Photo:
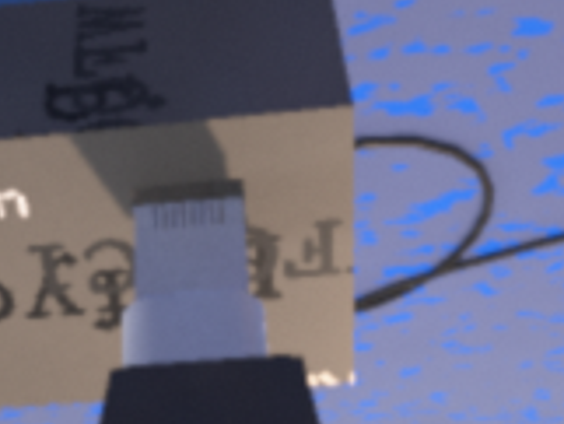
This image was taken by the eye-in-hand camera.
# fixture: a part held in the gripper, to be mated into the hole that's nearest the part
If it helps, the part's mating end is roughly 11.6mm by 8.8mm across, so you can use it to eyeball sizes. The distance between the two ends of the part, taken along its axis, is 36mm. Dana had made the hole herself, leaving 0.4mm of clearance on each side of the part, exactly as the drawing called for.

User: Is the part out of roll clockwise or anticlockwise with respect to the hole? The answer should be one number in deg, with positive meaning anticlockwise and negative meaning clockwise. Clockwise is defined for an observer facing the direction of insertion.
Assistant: 0.0

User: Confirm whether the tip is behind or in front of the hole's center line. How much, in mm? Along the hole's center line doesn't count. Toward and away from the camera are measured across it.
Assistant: behind, 0.1 mm

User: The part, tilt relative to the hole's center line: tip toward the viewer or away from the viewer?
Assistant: toward

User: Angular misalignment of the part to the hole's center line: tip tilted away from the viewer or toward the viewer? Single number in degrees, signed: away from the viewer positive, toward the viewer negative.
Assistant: -5.3
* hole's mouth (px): (189, 209)
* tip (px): (190, 222)
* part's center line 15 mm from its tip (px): (194, 327)
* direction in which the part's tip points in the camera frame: [0.02, -0.77, 0.64]
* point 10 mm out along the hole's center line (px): (191, 270)
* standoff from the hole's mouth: 2.1 mm
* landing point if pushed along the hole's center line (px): (189, 209)
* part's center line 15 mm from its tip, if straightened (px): (194, 317)
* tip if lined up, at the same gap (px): (189, 221)
